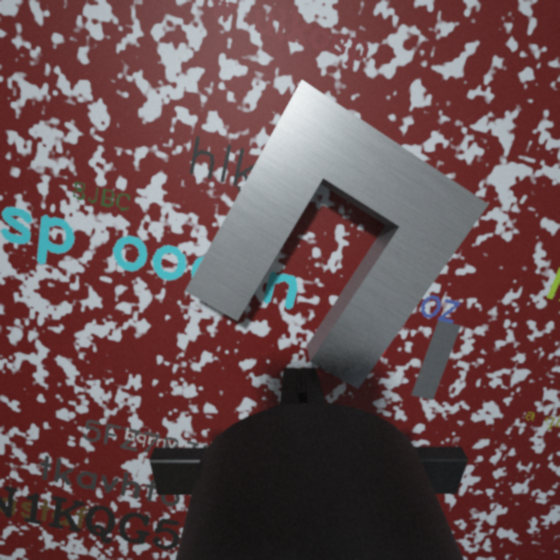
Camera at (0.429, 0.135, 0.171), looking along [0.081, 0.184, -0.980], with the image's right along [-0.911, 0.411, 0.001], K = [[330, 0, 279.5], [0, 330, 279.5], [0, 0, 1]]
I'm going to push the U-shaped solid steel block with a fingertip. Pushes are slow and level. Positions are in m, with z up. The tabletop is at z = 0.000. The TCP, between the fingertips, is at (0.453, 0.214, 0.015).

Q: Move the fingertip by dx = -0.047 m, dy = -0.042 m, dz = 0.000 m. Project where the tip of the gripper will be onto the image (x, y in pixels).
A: (354, 265)

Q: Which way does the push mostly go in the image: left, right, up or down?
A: up

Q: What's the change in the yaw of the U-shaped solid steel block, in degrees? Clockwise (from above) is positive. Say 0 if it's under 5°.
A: -17
